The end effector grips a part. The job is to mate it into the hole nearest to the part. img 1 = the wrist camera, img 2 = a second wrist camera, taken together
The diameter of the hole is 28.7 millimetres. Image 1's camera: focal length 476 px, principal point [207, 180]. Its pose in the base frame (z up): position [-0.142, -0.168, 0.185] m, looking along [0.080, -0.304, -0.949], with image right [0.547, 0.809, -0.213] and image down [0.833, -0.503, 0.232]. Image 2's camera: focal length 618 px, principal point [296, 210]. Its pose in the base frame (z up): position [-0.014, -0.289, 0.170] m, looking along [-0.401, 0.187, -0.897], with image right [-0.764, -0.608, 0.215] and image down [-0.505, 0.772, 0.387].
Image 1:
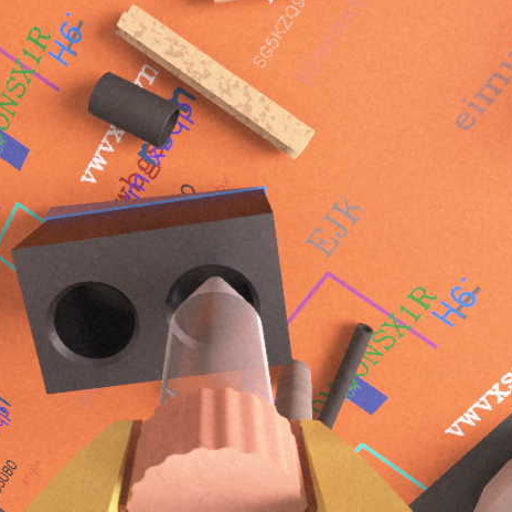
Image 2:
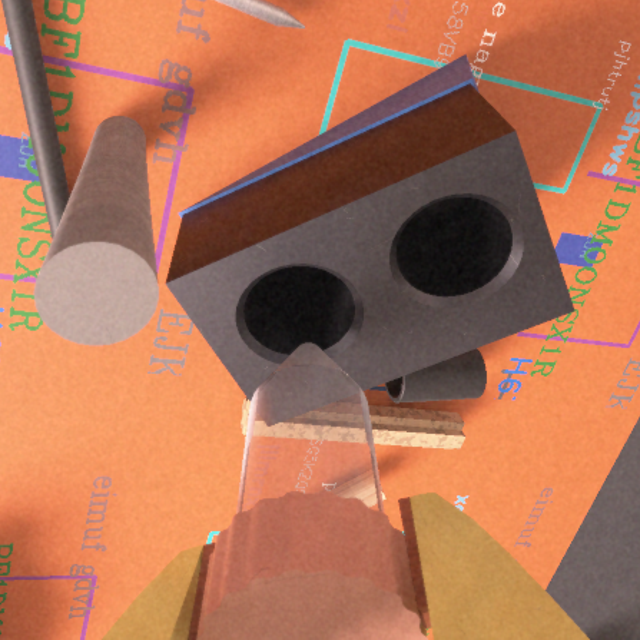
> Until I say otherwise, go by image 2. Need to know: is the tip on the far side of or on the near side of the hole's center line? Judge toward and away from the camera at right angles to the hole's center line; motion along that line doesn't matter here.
Far side
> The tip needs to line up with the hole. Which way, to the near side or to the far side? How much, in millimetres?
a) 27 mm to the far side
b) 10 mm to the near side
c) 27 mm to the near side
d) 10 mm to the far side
b
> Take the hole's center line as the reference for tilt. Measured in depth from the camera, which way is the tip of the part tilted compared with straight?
Away from the camera
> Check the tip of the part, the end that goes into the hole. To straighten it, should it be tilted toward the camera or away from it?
Toward the camera
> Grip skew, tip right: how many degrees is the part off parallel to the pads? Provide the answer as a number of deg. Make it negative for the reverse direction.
0
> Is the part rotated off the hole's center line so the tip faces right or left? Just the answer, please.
Right
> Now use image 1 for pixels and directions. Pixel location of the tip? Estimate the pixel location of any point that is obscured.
[215, 285]
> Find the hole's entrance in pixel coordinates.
[212, 309]
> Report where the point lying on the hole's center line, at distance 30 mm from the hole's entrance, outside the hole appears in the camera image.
[211, 359]
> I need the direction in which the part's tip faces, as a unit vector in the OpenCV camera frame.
[0.01, -0.35, 0.94]
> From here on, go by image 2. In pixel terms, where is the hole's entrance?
[299, 317]
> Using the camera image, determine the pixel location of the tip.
[308, 353]
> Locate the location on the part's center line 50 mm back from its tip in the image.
[310, 509]
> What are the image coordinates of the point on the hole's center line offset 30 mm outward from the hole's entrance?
[306, 406]
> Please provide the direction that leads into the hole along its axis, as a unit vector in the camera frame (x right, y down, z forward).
[-0.04, -0.47, 0.88]
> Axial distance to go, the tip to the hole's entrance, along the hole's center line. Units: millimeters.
3 mm
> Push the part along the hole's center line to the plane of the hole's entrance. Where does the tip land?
[307, 347]
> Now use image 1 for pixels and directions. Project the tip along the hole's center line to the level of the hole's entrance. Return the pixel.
[215, 281]
